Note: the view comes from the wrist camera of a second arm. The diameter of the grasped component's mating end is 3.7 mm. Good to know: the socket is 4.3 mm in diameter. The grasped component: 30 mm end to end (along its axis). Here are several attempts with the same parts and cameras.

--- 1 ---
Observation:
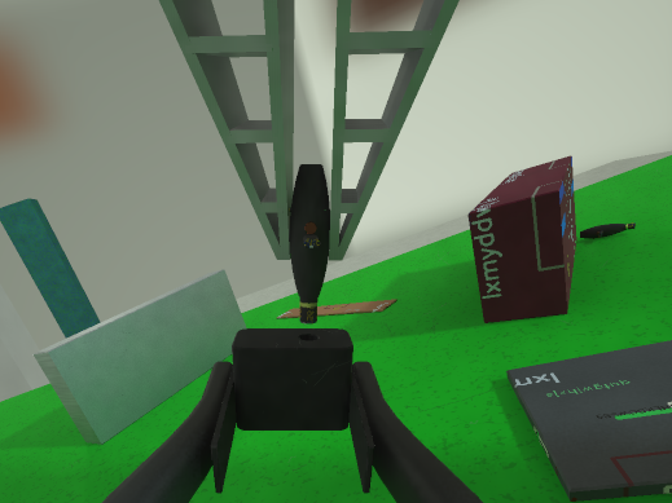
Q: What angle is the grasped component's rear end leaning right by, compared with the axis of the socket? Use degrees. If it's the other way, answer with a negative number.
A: 0
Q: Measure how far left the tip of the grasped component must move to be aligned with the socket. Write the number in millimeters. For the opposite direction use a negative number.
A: -0.2
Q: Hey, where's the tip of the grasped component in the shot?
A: x=308, y=321

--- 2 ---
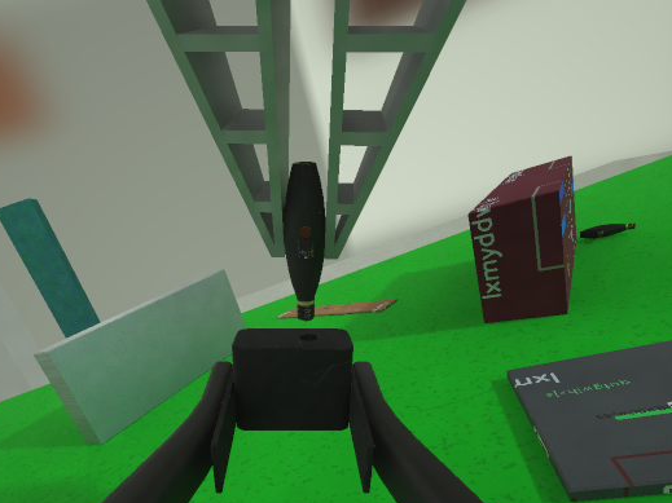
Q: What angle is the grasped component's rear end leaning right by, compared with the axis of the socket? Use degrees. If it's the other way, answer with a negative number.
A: -1
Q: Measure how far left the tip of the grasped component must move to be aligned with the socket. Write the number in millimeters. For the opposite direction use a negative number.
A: -0.7
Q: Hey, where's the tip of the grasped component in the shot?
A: x=305, y=317

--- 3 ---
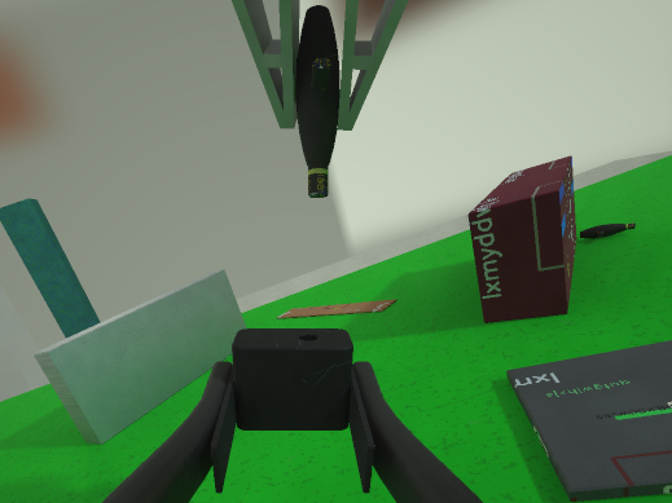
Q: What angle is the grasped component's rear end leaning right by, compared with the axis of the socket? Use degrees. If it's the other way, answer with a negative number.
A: -1
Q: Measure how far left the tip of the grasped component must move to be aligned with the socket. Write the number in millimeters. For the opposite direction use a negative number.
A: 1.3
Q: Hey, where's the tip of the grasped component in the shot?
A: x=318, y=196

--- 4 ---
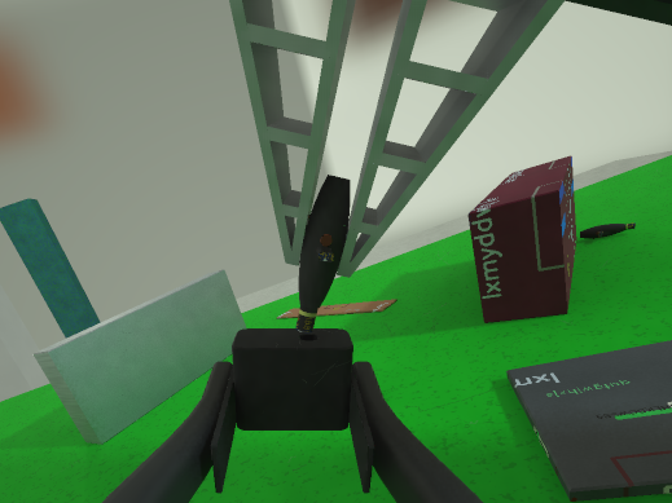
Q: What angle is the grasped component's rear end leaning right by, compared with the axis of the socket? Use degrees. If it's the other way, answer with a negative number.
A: 12
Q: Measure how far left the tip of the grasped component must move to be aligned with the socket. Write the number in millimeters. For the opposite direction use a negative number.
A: -1.1
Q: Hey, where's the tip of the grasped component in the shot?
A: x=304, y=330

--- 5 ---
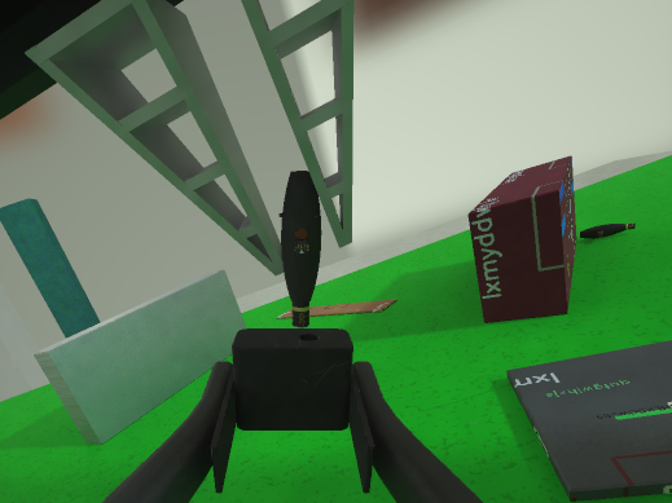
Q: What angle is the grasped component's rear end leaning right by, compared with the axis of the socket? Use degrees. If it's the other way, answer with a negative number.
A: 0
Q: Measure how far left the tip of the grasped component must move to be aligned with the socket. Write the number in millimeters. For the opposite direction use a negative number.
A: -1.8
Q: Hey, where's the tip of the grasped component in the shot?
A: x=300, y=325

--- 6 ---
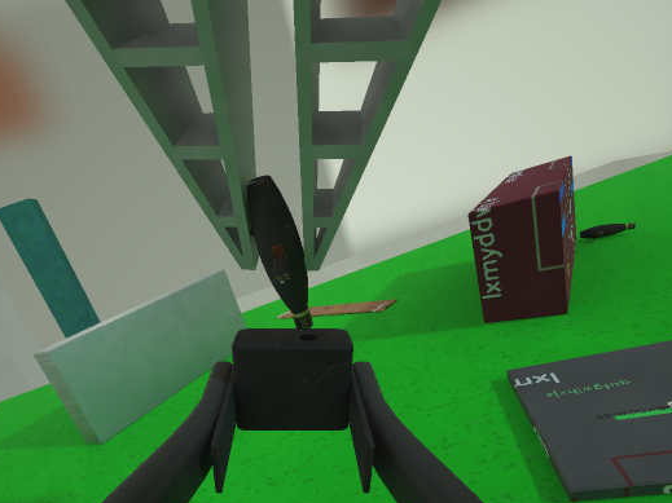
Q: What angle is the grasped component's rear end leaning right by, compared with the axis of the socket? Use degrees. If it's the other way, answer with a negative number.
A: -15
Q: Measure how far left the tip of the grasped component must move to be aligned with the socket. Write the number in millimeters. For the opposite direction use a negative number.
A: -0.9
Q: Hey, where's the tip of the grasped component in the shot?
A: x=304, y=325
